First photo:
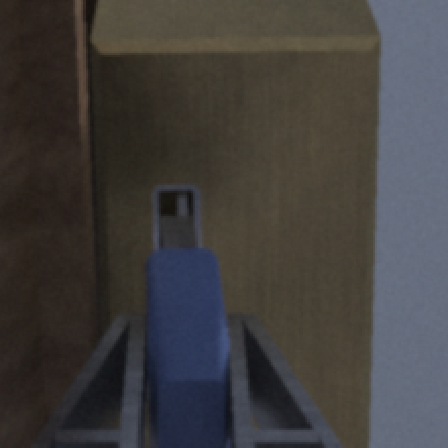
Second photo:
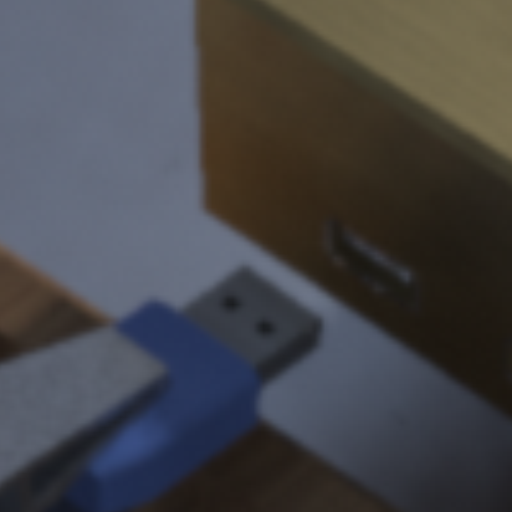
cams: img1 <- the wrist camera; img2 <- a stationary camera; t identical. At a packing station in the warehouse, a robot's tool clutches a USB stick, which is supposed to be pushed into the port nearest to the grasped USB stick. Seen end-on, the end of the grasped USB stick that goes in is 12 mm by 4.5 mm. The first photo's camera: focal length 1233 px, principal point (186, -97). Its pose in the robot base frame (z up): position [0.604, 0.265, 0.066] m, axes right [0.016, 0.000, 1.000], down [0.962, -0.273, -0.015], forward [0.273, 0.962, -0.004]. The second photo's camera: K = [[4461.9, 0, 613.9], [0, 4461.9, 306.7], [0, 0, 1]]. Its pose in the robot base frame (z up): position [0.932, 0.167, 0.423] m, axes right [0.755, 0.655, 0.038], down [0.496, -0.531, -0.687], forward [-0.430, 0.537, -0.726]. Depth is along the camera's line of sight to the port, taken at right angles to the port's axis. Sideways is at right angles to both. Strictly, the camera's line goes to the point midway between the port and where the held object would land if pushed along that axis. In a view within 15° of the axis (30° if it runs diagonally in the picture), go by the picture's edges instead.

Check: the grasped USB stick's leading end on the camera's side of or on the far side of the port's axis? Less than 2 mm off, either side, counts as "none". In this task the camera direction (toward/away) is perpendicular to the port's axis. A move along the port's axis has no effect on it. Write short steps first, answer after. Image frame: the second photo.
The second photo: leading end at (283, 304), port at (372, 265)
The first photo: leading end at (177, 255), port at (177, 230)
Let g be the gap along the axis, d the offset away from the second photo's camera, and s the offset downward in the second photo
s ≈ -2.6 mm
In the second photo it looks 10.4 mm out along the axis: 0.86 g + 0.51 d = 10.4
In the first photo it looks 0.1 mm across the axis (right is positive): -0.85 d - 0.53 s = 0.1
Solving: g = 11.2 mm, d = 1.5 mm
Final answer: none
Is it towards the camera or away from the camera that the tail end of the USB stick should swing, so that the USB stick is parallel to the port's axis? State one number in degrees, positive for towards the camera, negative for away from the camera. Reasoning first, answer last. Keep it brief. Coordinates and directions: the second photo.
If it were straight, the USB stick would be seen about 61° from end-on
It's seen about 59° from end-on
Its tail end leans 61 - 59 = 2° towards the camera, so its leading end points away from the camera
Final answer: -2
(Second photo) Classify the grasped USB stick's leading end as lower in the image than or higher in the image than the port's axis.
higher
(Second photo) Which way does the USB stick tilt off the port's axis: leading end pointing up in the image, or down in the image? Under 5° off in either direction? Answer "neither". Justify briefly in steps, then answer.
Leading end at (283, 304)
10 mm back along its center line: (219, 349)
If it were straight, that would be at (219, 353)
The difference has a component of 2.8 px up in the image
At about 9.16 px/mm, that's 2.8 / 9.16 = 0.3 mm
Its tail end leans asin(0.3 / 10) = 2° that way, so its leading end points down in the image
Final answer: neither
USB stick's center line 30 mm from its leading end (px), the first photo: (189, 406)
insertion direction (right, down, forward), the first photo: [0.00, -0.27, 0.96]
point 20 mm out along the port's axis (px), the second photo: (247, 361)
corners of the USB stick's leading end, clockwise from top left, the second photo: (245, 262), (323, 317), (322, 346), (244, 291)
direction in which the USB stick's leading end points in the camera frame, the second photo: [0.66, -0.49, 0.57]
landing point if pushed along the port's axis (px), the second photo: (353, 251)
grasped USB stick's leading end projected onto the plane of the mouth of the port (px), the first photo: (178, 211)
